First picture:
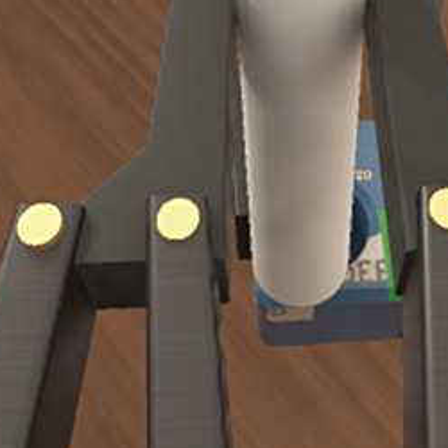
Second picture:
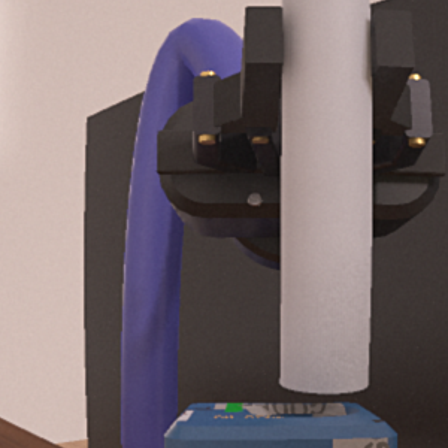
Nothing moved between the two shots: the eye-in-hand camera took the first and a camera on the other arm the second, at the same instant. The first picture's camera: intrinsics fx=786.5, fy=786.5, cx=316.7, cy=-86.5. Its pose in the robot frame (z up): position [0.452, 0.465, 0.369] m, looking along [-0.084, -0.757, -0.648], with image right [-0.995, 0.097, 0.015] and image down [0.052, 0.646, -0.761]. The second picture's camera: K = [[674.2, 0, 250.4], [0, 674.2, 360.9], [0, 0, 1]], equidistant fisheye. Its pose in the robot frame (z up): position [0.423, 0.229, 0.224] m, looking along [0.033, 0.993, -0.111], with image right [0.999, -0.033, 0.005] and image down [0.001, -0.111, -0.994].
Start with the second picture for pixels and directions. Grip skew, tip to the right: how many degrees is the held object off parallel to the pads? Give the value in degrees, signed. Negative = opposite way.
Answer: 0
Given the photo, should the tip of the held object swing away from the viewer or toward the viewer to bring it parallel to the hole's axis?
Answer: Toward
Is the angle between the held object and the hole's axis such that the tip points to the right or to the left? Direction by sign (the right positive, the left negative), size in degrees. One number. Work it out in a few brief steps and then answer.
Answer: Tip at (324, 383)
50 mm back along its center line: (326, 167)
If it were straight, that would be at (322, 172)
The difference has a component of 4.0 px to the right
At about 4.31 px/mm, that's 4.0 / 4.31 = 0.9 mm
Its back end leans asin(0.9 / 50) = 1° that way, so its tip points to the left
So: -1
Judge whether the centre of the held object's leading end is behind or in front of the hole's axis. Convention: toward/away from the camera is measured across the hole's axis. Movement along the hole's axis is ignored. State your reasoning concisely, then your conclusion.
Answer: The second picture: tip at (324, 383), hole at (301, 410)
The first picture: tip at (300, 259), hole at (323, 222)
Let g be the gap along the axis, d the offset away from the second picture's camera, and s the offset to the right in the second picture
s ≈ 5.0 mm
In the second picture it looks 6.3 mm out along the axis: 0.99 g + 0.11 d = 6.3
In the first picture it looks -8.0 mm out along the axis: 0.41 g - 0.91 d - 0.05 s = -8.0
Solving: g = 5.2 mm, d = 10.8 mm
So: Behind
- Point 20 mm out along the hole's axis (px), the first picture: (327, 181)
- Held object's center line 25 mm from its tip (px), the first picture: (300, 190)
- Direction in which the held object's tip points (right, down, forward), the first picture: [-0.01, 0.81, 0.59]
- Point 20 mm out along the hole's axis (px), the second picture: (301, 318)
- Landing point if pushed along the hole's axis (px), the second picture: (323, 405)
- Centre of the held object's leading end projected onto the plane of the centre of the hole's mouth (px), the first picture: (300, 269)
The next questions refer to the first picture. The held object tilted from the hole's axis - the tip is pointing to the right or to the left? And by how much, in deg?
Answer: 1° right
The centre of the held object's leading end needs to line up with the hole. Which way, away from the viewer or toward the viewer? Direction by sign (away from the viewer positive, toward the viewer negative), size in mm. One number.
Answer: 10.9
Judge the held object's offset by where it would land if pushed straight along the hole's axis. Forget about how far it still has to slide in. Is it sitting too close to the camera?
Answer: Yes
